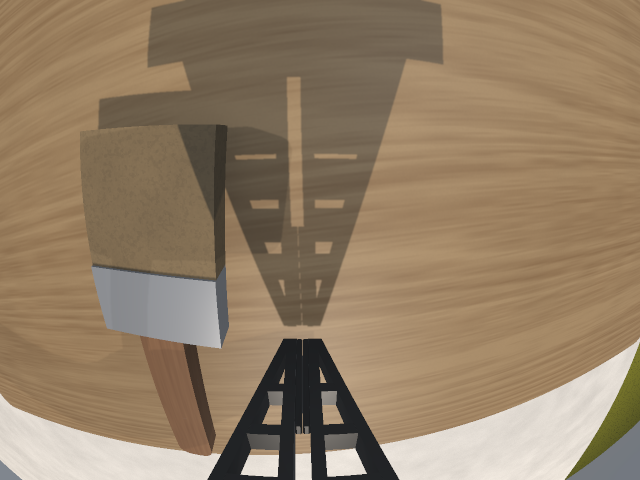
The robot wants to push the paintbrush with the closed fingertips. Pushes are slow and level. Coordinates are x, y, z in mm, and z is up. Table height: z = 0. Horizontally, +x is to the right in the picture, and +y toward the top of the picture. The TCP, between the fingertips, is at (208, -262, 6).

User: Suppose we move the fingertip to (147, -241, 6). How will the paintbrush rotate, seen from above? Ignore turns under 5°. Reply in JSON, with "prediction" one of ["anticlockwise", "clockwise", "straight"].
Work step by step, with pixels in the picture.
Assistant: The push goes from (302, 343) to (133, 287).
In the picture, it goes mostly left.
The center of mass is at (162, 312).
The push's line passes above the center of mass.
Pushing left, above the center of mass, turns it counterclockwise.
Answer: {"prediction": "anticlockwise"}
